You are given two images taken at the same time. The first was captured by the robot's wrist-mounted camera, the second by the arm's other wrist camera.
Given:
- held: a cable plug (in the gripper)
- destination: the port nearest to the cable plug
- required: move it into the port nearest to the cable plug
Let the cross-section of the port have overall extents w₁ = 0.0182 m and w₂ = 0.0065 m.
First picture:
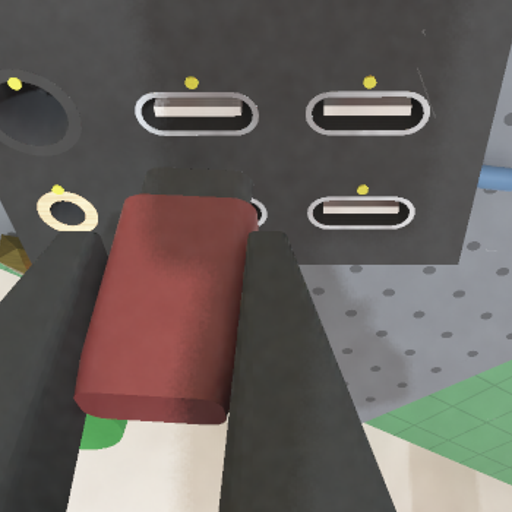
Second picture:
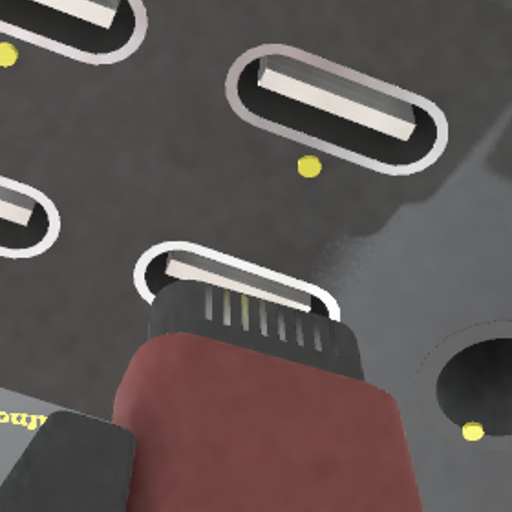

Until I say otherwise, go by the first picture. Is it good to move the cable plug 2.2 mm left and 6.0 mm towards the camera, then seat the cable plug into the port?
Not yet. Tilt the cable plug's tail end 6 degrees towards the camera, pivoting on its leading end. Then make that move, and push it straight in.
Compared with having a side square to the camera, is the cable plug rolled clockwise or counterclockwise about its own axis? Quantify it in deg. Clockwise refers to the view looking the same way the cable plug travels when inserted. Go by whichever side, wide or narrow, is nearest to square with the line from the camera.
counterclockwise, 17 degrees
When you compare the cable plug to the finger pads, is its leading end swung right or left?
right
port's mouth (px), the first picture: (197, 114)
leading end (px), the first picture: (199, 180)
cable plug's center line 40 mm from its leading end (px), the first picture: (151, 408)
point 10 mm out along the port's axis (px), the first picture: (189, 154)
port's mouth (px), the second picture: (238, 297)
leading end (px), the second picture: (255, 327)
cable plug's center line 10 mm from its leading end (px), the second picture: (262, 441)
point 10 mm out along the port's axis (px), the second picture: (230, 396)
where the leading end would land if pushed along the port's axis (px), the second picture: (259, 245)
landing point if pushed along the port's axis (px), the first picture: (205, 145)
